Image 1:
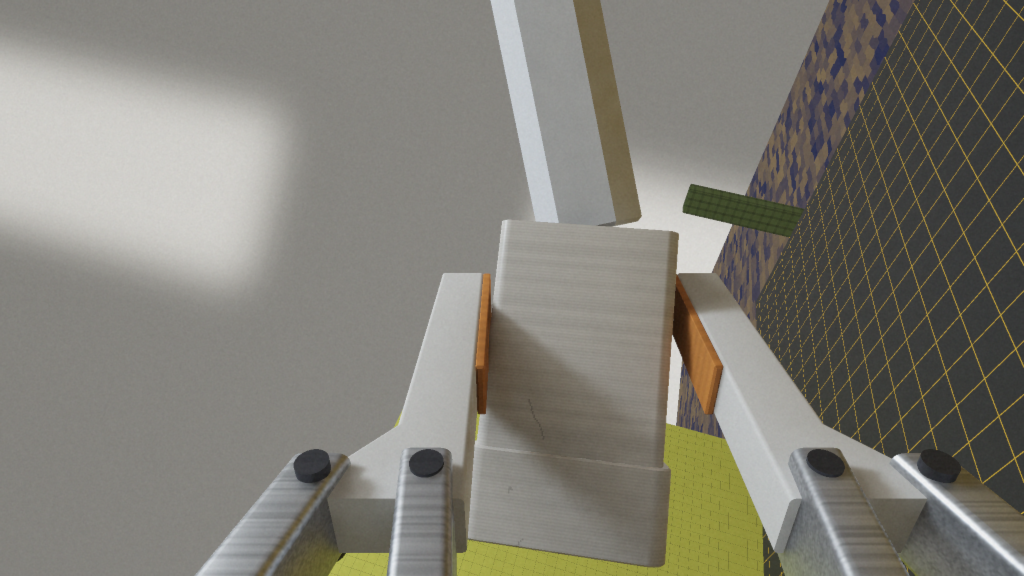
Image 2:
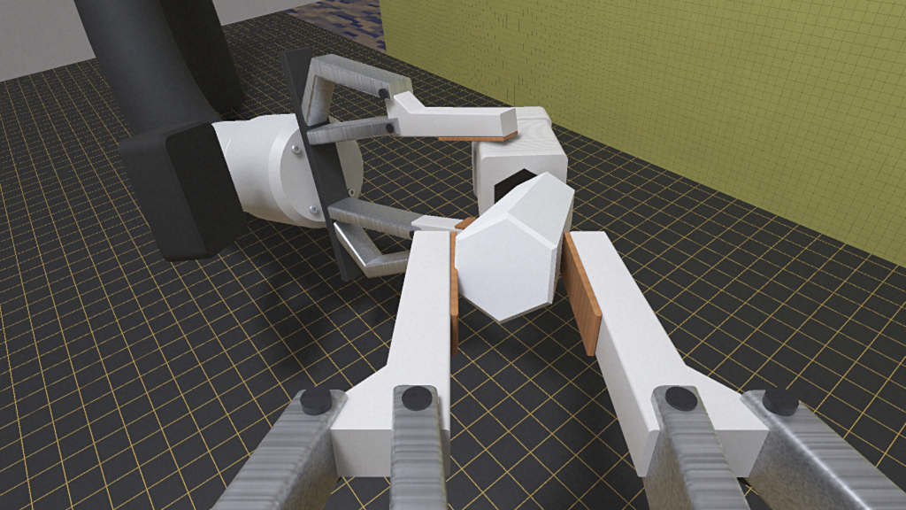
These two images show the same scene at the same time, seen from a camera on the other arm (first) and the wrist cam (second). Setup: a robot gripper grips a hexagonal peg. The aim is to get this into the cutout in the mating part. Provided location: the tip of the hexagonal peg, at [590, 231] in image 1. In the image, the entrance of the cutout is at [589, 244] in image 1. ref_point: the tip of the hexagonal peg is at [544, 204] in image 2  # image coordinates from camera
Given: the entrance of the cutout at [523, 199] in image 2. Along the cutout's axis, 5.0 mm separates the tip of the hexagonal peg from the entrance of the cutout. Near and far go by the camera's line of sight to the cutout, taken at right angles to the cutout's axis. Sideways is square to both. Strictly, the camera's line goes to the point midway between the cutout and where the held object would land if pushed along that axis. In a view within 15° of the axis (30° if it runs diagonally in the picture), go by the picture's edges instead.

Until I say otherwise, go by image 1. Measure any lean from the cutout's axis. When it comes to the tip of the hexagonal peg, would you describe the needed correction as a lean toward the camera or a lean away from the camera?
Toward

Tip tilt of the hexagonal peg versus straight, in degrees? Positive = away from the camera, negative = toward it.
+14°
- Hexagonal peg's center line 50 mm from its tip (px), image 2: [528, 229]
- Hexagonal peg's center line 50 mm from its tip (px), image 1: [549, 22]

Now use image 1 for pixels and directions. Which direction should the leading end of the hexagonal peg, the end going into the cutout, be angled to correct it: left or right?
left
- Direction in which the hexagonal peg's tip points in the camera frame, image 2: [0.25, -0.24, 0.94]
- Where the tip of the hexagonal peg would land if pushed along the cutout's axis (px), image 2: [542, 198]
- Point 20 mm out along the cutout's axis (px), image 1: [596, 160]

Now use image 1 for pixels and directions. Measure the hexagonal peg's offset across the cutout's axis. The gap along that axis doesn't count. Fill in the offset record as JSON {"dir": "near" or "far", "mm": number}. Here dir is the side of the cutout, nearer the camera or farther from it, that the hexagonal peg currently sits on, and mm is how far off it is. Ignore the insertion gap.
{"dir": "far", "mm": 7.5}
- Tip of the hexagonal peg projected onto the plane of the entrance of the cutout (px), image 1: [588, 251]

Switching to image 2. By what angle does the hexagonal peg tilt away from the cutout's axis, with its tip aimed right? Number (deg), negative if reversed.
9

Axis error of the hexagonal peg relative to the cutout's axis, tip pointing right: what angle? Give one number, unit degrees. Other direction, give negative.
9
